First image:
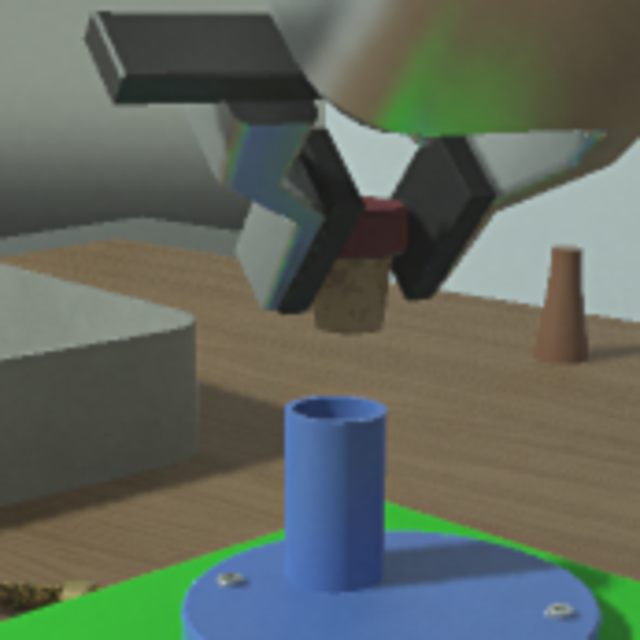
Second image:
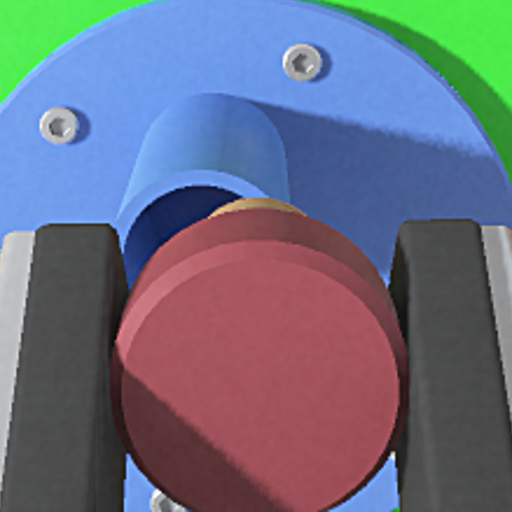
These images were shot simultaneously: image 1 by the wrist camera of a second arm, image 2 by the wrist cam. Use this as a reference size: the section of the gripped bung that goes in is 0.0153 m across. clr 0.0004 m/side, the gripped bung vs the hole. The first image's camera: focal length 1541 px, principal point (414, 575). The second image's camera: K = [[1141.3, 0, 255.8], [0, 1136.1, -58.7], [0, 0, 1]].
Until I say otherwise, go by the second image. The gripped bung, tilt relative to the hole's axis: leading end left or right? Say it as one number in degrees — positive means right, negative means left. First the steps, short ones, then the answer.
Leading end at (258, 266)
20 mm back along its center line: (259, 372)
If it were straight, that would be at (259, 372)
The difference has a component of 0.0 px right
At about 13.75 px/mm, that's 0.0 / 13.75 = 0.0 mm
Its back end leans asin(0.0 / 20) = 0° that way
Final answer: 0
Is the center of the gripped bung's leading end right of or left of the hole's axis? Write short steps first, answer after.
Leading end at (258, 266), hole at (201, 260)
Gap along the axis ≈ 14.0 mm
Pushed straight in, it lands at (257, 213)
Its miss has a component of 53.9 px right
Scale that way ≈ 9.75 px/mm
Offset = 53.9 / 9.75 = 5.5 mm
Final answer: right
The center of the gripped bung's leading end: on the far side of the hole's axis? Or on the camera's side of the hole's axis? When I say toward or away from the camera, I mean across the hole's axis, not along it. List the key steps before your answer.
The second image: leading end at (258, 266), hole at (201, 260)
The first image: leading end at (349, 326), hole at (335, 408)
Let g be the gap along the axis, d the offset away from the second image's camera, and s the offset to the right in the second image
s ≈ 5.5 mm
In the second image it looks -0.1 mm out along the axis: 0.37 g + 0.93 d - 0.06 s = -0.1
In the first image it looks 15.5 mm out along the axis: 0.96 g - 0.24 d + 0.12 s = 15.5
Solving: g = 14.1 mm, d = -5.4 mm
Final answer: camera's side
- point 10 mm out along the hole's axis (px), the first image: (336, 356)
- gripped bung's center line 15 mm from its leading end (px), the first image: (349, 246)
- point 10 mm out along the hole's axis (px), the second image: (196, 301)
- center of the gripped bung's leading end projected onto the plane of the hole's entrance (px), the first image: (348, 398)
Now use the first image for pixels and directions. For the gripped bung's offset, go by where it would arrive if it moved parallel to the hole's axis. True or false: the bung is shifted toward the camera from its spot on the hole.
False
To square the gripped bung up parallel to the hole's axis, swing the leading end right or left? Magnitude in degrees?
0°
